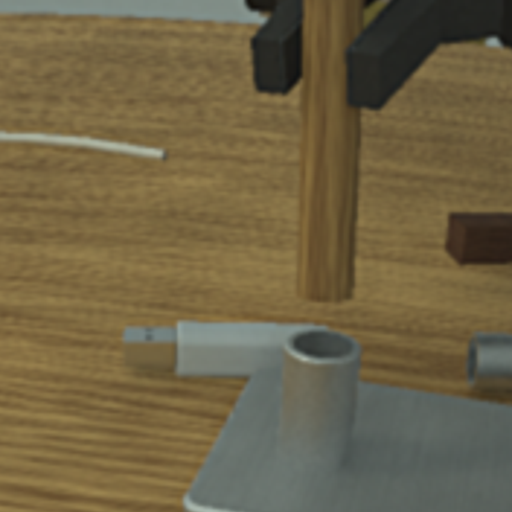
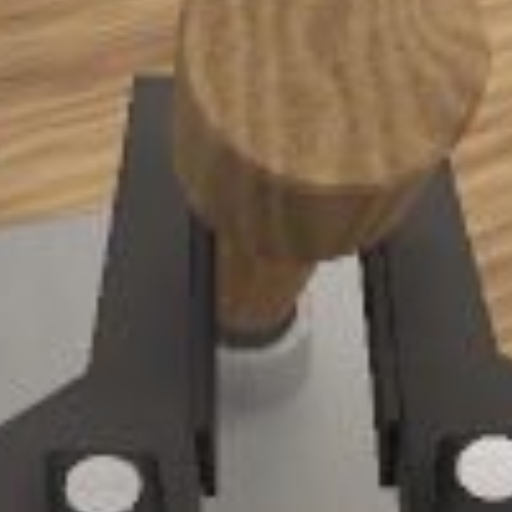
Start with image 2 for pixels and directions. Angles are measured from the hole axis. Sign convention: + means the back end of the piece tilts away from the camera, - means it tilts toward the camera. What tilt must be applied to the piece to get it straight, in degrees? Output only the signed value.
+9
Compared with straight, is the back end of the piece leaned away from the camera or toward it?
Toward the camera
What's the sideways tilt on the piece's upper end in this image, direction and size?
Right, 5°
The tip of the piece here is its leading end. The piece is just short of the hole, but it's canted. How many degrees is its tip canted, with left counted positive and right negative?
+5°
